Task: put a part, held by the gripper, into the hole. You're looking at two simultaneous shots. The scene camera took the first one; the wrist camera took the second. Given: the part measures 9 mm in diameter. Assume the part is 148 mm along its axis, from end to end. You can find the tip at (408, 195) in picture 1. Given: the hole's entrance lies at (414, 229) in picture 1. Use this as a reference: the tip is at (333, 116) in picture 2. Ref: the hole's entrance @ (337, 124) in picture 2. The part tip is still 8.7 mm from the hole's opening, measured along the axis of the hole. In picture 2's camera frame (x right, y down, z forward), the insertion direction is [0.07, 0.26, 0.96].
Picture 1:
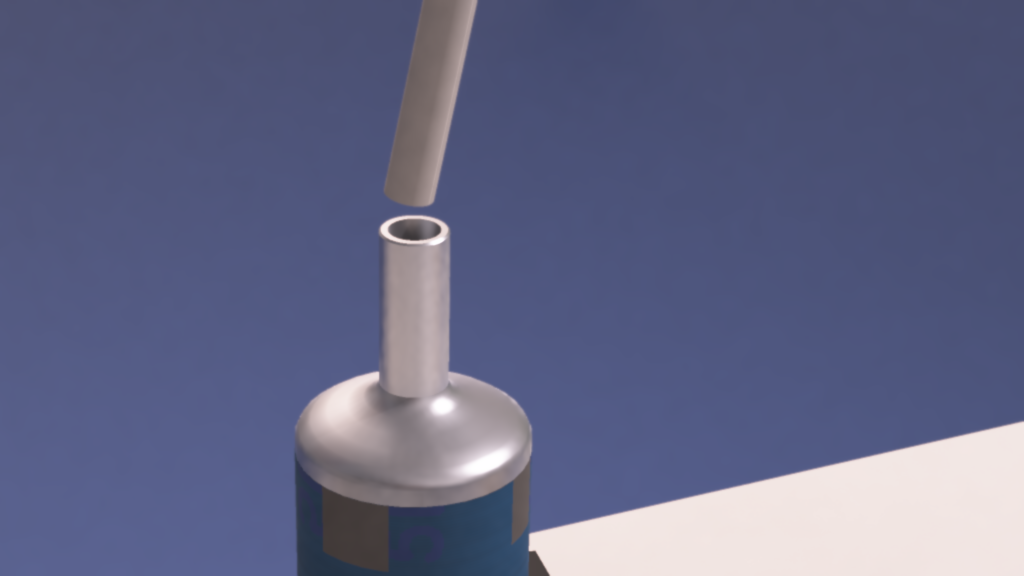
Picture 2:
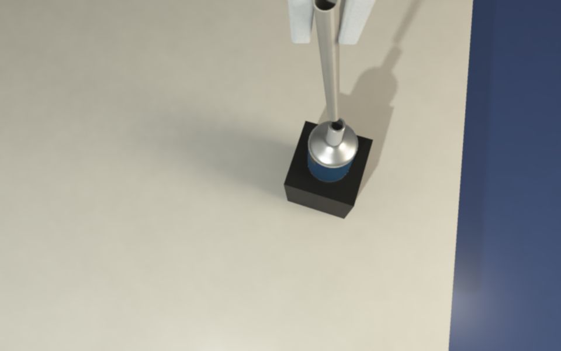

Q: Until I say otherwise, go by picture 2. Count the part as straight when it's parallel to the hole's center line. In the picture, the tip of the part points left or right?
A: right
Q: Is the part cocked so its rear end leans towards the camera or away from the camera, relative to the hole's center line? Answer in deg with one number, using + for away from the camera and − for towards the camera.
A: -10
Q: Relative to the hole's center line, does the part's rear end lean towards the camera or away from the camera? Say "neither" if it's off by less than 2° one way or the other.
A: Towards
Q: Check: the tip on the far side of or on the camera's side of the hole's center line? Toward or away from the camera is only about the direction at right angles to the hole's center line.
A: Far side
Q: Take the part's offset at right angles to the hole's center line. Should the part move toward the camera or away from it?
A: toward
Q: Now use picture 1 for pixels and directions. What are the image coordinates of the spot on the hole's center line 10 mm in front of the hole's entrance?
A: (414, 178)
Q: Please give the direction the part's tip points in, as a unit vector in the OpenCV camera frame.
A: [-0.21, 0.88, 0.42]
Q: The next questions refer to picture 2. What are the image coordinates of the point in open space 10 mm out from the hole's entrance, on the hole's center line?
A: (338, 119)
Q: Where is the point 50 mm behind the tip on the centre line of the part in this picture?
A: (332, 94)
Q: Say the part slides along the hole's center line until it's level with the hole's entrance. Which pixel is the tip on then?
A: (332, 120)
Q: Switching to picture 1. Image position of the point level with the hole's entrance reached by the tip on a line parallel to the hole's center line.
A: (408, 240)
